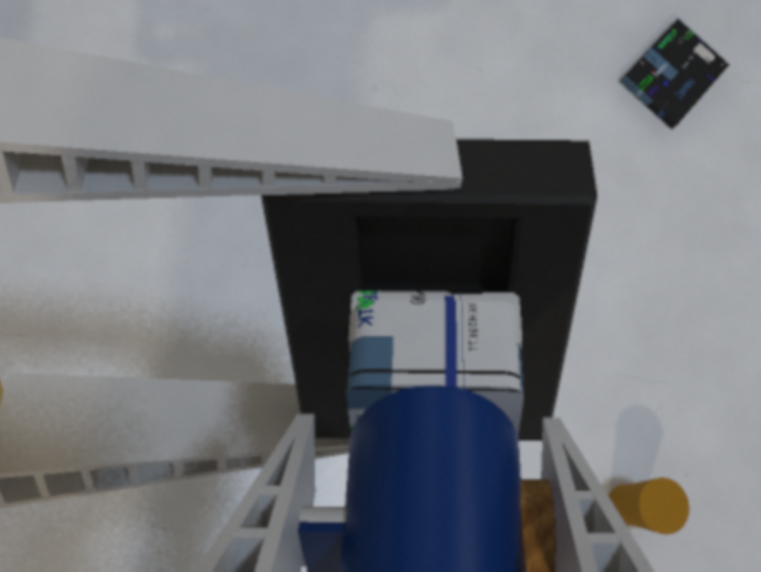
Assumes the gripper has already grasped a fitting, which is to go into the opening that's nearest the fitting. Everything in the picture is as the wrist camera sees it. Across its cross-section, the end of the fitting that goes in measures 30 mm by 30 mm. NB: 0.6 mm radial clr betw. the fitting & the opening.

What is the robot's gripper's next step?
It's lined up and straight, so guide it straight in.
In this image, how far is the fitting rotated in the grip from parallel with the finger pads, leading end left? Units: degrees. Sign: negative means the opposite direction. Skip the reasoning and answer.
0
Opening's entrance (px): [435, 269]
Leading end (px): [434, 336]
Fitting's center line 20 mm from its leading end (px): [434, 431]
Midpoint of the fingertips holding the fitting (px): [428, 455]
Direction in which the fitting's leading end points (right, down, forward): [0.02, -0.72, 0.69]
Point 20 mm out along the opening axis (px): [434, 354]
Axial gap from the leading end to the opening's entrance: 16 mm
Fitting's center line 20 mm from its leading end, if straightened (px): [434, 431]
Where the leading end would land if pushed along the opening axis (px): [435, 269]
